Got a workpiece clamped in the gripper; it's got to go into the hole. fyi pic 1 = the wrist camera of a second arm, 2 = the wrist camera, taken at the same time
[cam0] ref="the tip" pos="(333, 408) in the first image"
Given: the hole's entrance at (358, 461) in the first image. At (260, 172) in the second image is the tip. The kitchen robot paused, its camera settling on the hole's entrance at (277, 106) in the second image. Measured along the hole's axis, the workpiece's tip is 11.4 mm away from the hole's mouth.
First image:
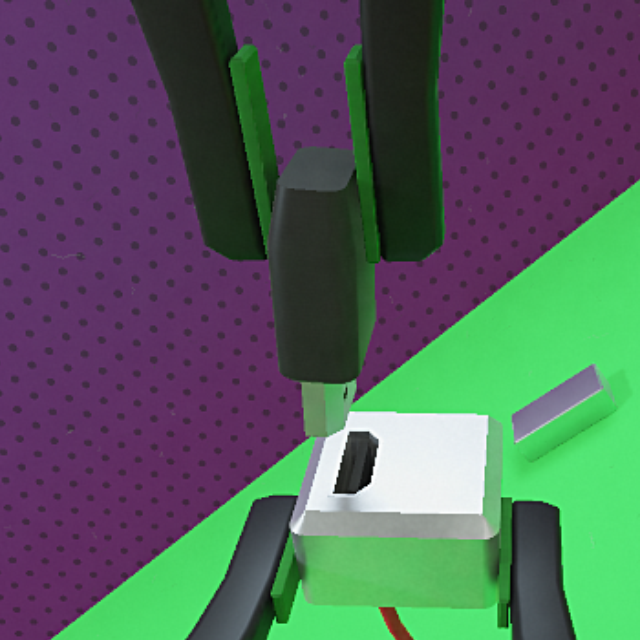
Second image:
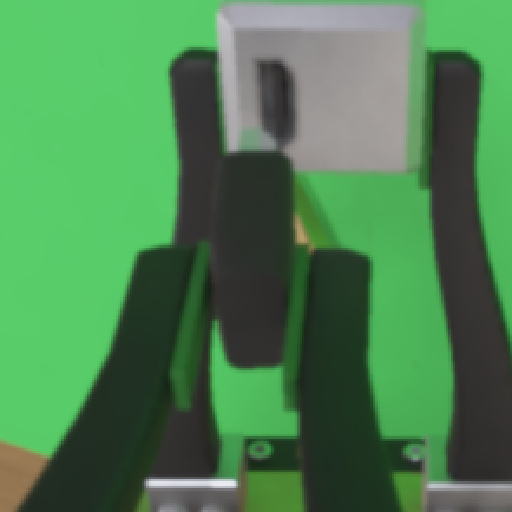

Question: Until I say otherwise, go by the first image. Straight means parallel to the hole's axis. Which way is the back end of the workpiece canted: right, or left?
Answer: It's canted right.
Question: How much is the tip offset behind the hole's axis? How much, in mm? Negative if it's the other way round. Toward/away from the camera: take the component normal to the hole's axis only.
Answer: -2.7
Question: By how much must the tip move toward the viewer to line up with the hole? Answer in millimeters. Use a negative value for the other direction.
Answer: -2.7
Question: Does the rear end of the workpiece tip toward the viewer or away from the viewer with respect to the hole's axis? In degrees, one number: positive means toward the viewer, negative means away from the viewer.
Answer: -2
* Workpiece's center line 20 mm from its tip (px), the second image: (256, 263)
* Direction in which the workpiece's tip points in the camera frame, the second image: [-0.05, -0.59, 0.80]
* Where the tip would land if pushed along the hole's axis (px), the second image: (266, 126)
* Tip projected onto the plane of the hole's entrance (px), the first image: (342, 475)
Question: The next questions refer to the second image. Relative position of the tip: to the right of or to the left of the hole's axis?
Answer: Left
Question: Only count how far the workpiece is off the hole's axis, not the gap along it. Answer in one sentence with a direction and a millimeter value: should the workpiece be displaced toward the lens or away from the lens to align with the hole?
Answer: It should be displaced 3.5 mm toward the lens.
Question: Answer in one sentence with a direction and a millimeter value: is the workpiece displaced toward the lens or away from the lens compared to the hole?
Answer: It is displaced 3.5 mm away from the lens.
